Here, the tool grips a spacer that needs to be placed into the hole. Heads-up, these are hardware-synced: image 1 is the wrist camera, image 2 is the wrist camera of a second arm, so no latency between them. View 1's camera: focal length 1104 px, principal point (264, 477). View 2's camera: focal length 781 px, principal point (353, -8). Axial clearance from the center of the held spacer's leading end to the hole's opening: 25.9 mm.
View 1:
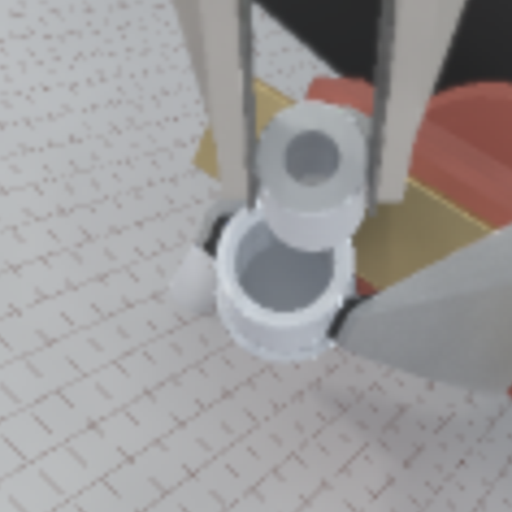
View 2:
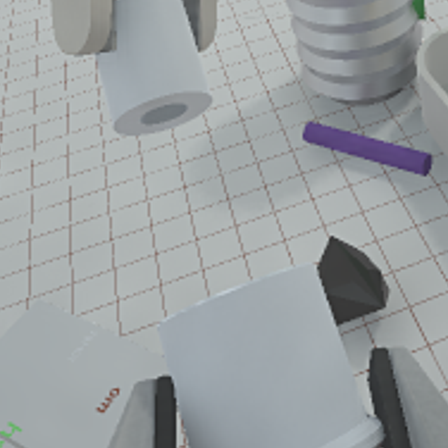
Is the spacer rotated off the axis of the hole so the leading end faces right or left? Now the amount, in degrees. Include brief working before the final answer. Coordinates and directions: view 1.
Leading end at (314, 199)
10 mm back along its center line: (312, 175)
If it were straight, that would be at (315, 174)
The difference has a component of 2.8 px left
At about 7.9 px/mm, that's 2.8 / 7.9 = 0.4 mm
Its tail end leans asin(0.4 / 10) = 2° that way, so its leading end points right
=> right, 2°
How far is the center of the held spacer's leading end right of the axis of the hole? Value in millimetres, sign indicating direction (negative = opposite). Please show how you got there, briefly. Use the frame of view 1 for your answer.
Leading end at (314, 199), hole at (284, 260)
Gap along the axis ≈ 25.9 mm
Pushed straight in, it lands at (311, 251)
Its miss has a component of 26.7 px right
Scale that way ≈ 6.29 px/mm
Offset = 26.7 / 6.29 = 4.2 mm
=> 4.2
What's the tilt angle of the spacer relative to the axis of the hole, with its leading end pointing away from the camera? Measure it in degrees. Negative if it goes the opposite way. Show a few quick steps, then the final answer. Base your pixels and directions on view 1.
If it were straight, the spacer would be seen about 18° from end-on
It's seen about 17° from end-on
Its tail end leans 18 - 17 = 1° towards the camera, so its leading end points away from the camera
=> 1
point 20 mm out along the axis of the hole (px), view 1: (283, 222)
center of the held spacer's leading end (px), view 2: (164, 114)
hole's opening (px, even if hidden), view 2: (237, 292)
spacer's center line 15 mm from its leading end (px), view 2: (138, 22)
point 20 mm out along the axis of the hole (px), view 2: (194, 154)
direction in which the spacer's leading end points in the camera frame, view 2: [0.35, 0.85, -0.39]
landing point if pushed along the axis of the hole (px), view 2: (219, 297)
